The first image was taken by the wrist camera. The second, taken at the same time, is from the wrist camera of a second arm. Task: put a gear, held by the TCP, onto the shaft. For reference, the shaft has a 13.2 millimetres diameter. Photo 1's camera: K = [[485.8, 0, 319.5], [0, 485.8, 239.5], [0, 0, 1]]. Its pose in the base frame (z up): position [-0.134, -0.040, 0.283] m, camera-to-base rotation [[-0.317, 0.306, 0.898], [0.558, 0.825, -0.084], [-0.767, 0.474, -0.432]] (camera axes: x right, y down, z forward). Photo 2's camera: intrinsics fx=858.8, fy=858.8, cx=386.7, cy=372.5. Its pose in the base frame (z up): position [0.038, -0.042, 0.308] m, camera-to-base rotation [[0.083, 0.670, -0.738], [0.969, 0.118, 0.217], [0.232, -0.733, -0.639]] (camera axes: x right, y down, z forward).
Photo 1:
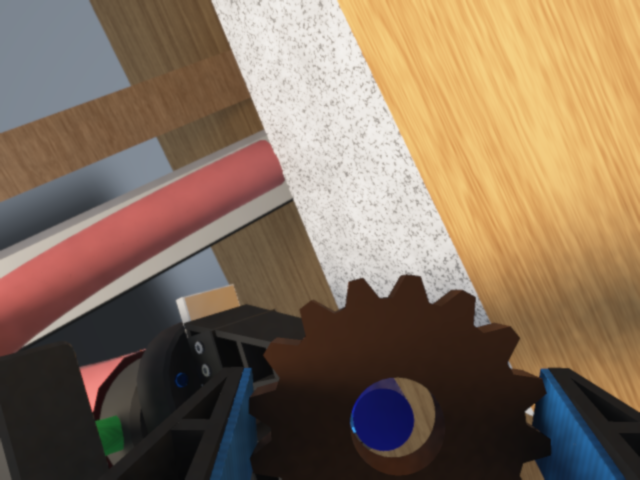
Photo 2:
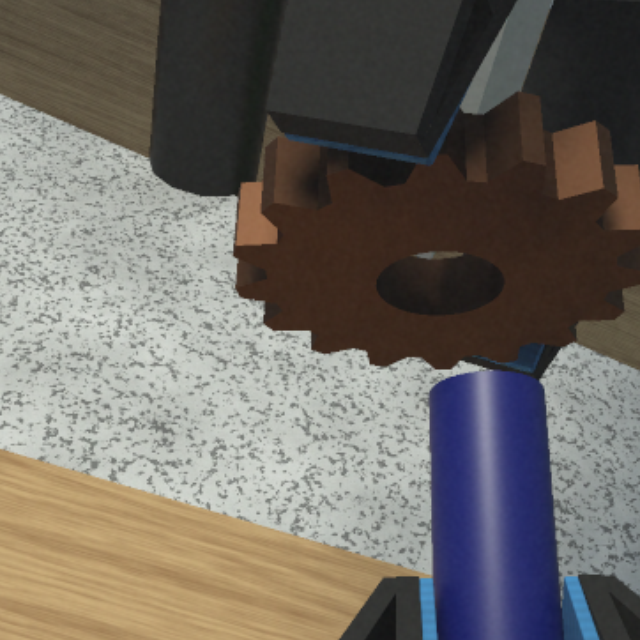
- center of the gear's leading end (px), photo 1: [391, 412]
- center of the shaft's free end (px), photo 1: [383, 419]
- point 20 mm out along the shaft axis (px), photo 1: [394, 450]
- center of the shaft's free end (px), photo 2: [486, 393]
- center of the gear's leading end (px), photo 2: [440, 285]
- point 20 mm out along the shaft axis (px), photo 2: [479, 244]
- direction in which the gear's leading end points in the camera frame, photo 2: [0.00, 0.91, -0.40]
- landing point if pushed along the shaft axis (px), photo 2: [443, 400]
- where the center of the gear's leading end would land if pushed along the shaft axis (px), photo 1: [384, 394]
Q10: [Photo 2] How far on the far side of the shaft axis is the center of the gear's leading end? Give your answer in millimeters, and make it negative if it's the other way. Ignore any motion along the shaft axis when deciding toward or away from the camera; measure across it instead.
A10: 1.4
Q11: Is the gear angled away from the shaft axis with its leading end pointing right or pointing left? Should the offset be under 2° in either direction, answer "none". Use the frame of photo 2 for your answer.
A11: none
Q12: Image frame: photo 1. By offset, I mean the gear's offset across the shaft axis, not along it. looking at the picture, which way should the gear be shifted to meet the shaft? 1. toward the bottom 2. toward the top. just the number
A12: 1
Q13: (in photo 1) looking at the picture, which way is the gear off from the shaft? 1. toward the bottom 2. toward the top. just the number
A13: 2
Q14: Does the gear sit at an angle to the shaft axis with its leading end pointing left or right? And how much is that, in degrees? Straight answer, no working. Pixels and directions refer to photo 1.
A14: 0°
